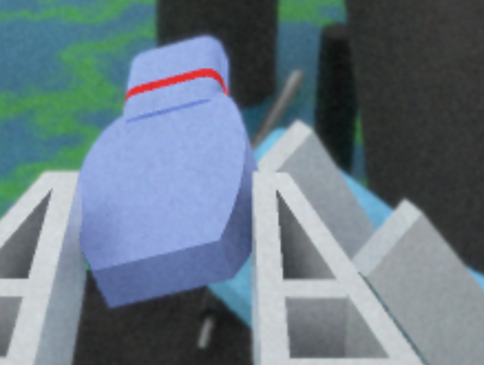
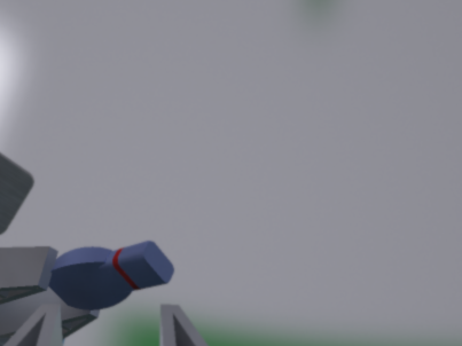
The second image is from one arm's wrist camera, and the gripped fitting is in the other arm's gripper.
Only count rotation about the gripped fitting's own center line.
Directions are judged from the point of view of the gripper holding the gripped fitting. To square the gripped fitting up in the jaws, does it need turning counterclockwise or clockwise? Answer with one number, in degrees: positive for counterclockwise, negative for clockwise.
-17
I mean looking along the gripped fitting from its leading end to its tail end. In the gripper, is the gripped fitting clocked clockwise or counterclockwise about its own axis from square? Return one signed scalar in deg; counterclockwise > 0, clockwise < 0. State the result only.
-17
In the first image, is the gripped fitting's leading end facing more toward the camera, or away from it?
Away
